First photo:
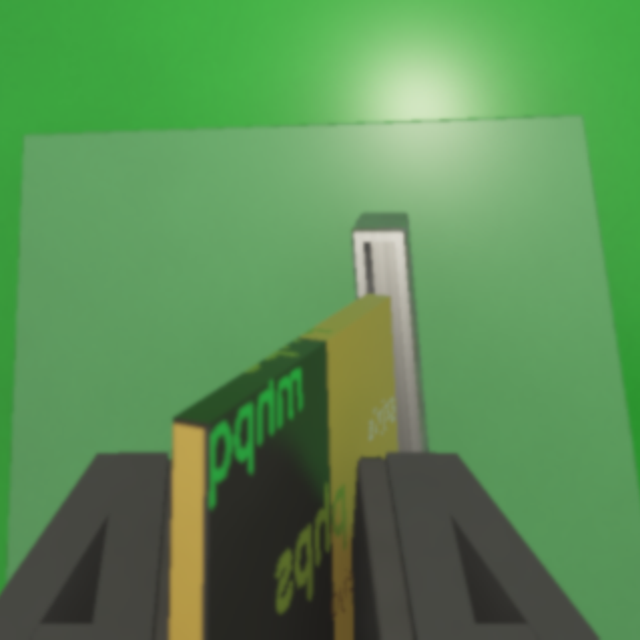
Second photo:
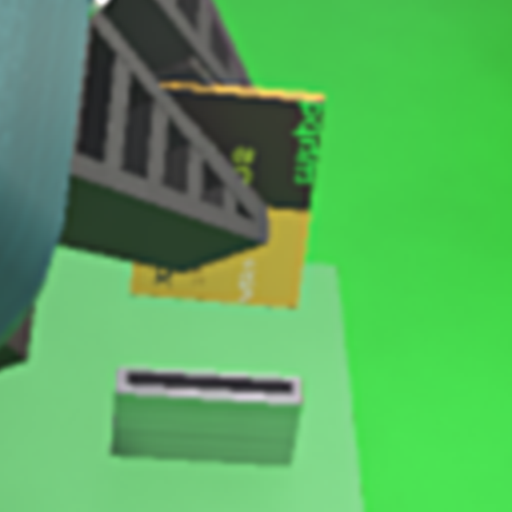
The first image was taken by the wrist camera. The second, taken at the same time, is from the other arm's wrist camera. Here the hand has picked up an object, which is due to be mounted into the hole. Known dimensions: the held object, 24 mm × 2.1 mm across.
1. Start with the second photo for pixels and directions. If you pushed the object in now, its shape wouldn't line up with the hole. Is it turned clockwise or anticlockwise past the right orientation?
It's turned clockwise past it.
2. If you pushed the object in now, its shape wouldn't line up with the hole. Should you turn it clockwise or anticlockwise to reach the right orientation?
Turn it anticlockwise.
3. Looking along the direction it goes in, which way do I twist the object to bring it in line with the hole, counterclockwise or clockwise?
Twist it 2° counterclockwise.
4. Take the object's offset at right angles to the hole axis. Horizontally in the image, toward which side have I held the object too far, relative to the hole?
The left.
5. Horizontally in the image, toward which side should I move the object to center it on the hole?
The right.
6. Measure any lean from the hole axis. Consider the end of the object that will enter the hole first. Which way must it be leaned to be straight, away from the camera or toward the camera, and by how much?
Away from the camera, 14°
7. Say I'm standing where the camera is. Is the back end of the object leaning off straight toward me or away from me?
Away
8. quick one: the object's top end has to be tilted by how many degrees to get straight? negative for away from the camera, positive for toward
+14°
